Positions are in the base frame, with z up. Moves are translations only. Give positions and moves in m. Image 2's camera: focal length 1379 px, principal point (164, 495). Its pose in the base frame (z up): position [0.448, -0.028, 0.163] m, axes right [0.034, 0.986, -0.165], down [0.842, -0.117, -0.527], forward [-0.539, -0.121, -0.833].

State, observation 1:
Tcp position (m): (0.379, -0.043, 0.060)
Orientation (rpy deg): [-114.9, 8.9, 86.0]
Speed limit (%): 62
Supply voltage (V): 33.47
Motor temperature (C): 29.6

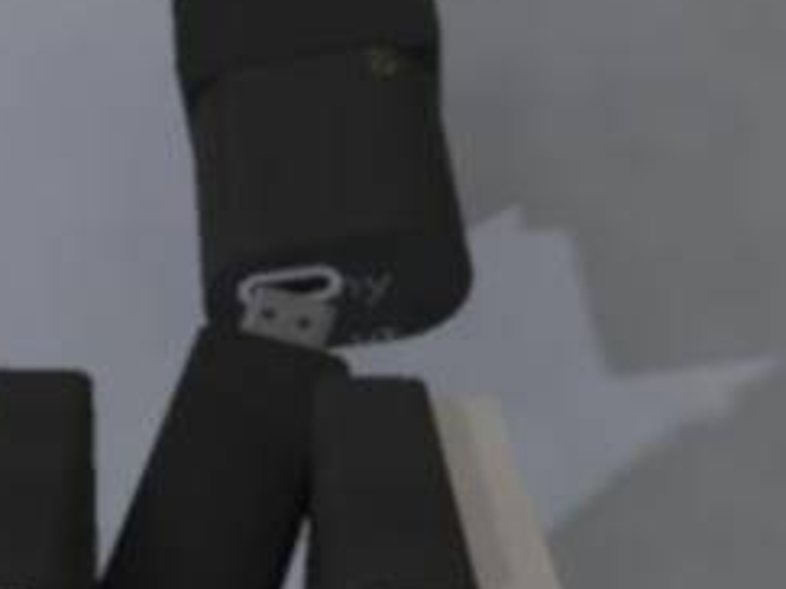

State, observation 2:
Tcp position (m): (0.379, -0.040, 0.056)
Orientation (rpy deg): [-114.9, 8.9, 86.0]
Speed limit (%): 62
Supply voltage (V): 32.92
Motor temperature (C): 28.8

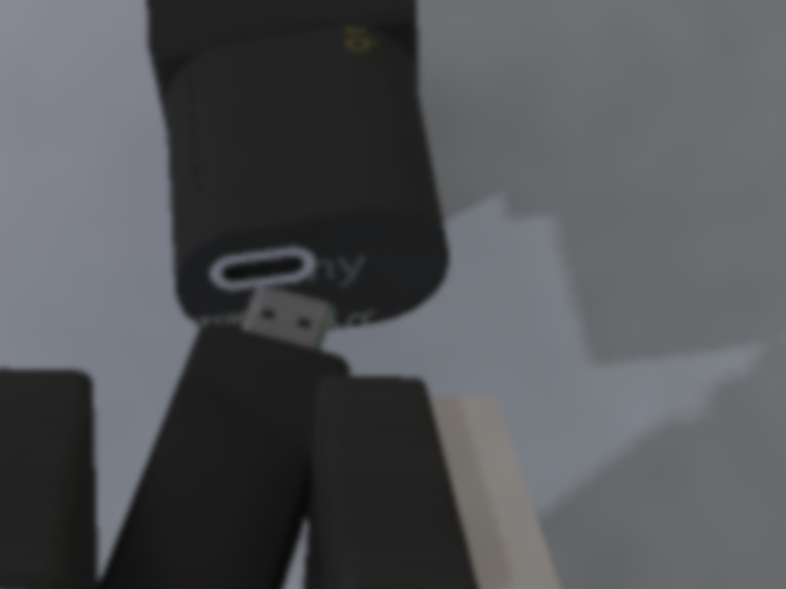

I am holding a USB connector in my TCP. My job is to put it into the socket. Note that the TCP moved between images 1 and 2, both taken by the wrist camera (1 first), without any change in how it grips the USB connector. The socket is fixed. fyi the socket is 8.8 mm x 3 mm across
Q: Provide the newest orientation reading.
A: [-114.9, 8.9, 86.0]
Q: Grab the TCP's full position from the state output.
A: (0.379, -0.040, 0.056)
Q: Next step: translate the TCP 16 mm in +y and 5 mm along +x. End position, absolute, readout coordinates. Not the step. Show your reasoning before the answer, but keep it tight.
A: Now at (0.379, -0.040, 0.056)
Move by (0.005, 0.016, 0.000)
x: 0.379 + 0.005 = 0.384
y: -0.040 + 0.016 = -0.024
z: 0.056 + 0.000 = 0.056
Final answer: (0.384, -0.024, 0.056)
